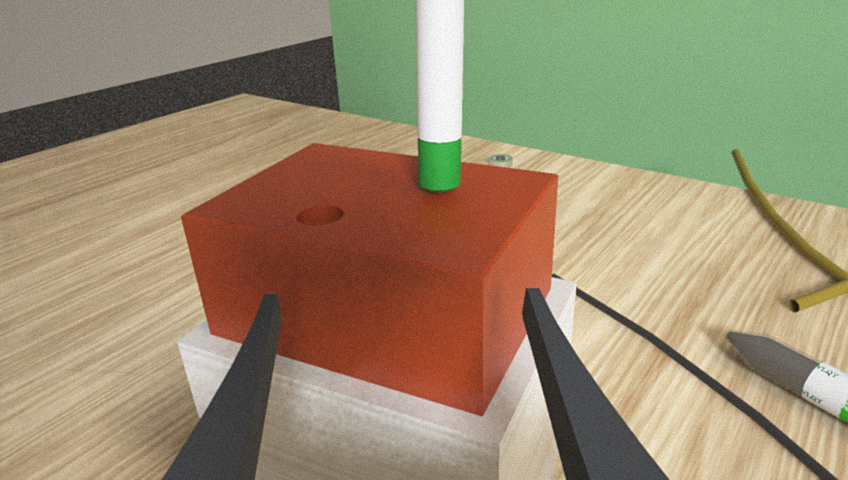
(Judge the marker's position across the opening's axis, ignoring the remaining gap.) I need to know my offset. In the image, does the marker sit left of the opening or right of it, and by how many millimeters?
Right of it, 31.4 mm
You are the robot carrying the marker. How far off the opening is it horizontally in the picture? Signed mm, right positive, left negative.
+31.4 mm
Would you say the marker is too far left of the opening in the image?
No
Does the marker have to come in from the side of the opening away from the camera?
Yes
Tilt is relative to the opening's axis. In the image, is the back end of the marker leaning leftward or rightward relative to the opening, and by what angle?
Rightward, 2°
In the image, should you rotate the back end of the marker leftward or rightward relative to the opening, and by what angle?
Leftward, 2°
